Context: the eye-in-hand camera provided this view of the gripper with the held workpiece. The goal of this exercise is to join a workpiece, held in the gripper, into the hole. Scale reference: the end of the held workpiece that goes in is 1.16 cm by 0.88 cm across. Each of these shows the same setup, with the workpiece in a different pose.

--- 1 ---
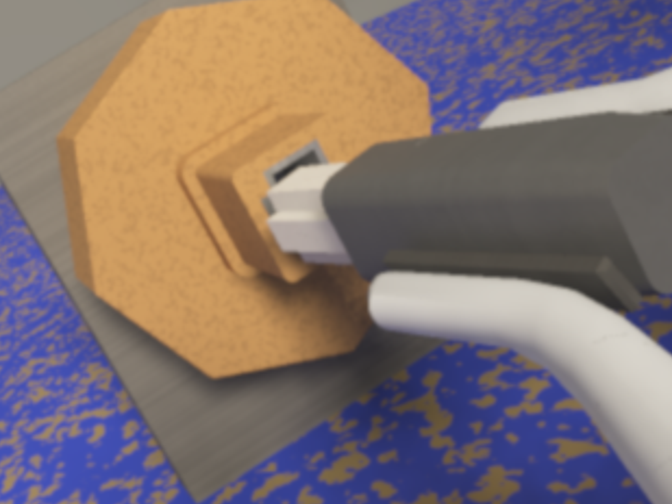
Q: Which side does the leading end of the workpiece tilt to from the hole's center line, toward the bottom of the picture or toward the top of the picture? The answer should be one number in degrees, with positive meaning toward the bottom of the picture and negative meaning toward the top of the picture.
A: +8

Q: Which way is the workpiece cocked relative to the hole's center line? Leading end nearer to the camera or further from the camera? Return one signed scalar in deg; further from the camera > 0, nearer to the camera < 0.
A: -9

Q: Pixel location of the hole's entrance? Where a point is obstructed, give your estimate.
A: [311, 197]

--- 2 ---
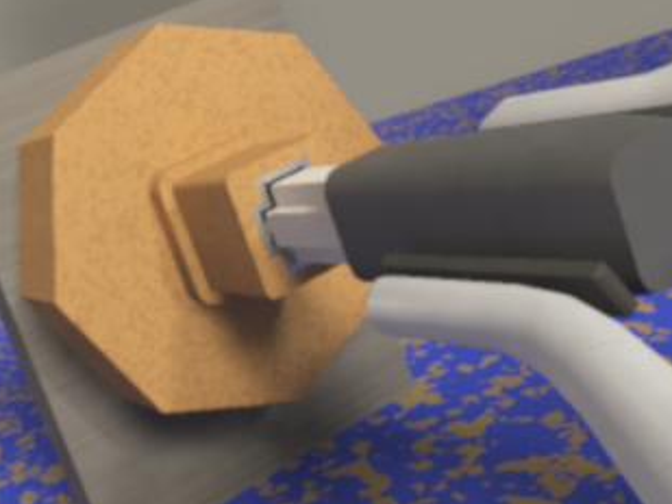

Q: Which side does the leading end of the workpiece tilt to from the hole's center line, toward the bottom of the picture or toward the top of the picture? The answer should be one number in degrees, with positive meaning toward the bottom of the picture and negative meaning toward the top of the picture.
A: 0

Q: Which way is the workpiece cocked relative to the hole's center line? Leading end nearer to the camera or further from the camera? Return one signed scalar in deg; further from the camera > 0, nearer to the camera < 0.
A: 0

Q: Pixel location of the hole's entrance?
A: [298, 214]

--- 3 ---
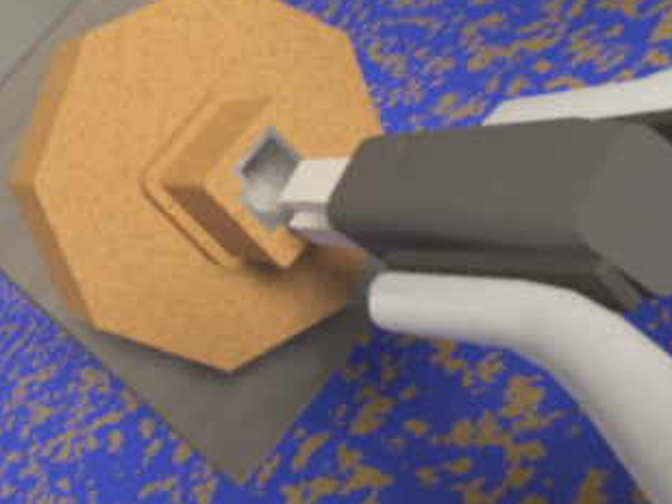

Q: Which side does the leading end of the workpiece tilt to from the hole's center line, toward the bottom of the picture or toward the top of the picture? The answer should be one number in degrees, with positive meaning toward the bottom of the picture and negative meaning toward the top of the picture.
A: +1

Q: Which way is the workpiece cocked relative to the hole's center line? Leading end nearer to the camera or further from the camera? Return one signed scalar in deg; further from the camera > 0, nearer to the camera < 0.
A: +2

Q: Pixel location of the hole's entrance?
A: [282, 181]

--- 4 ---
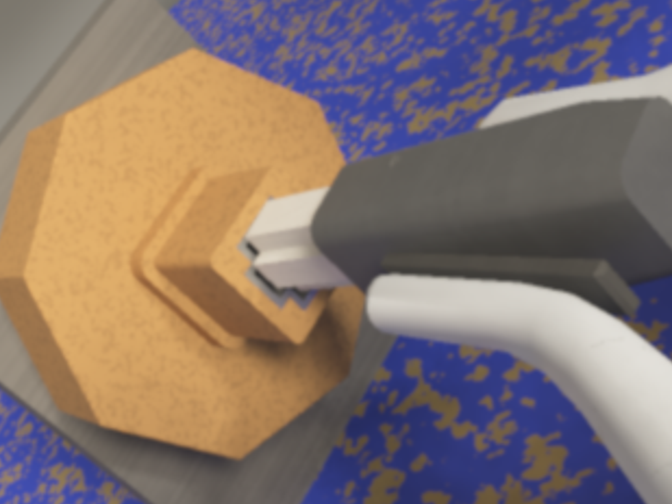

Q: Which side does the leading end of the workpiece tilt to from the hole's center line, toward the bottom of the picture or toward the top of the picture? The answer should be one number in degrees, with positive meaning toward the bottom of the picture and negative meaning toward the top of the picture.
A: +4

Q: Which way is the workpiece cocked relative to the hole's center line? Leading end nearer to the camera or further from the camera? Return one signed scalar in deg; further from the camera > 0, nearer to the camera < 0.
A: -3

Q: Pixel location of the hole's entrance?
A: [287, 253]

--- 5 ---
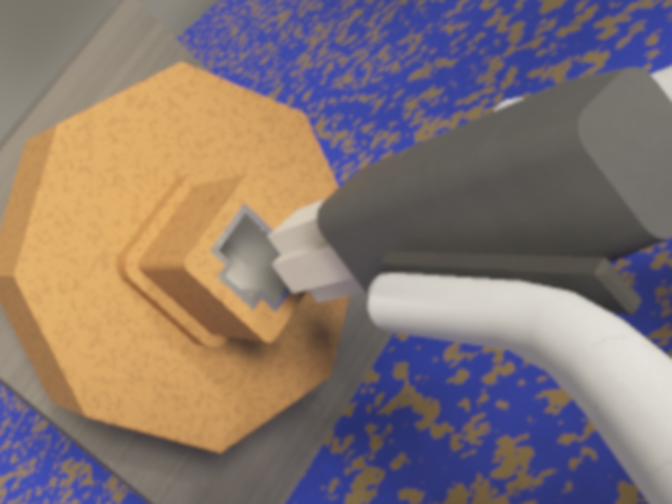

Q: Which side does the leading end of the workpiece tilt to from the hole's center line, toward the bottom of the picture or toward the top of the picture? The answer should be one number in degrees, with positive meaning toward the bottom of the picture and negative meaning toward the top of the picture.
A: +9

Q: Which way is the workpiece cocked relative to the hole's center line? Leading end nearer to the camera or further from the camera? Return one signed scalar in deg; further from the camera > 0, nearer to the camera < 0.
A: +2

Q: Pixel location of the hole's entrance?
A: [260, 257]
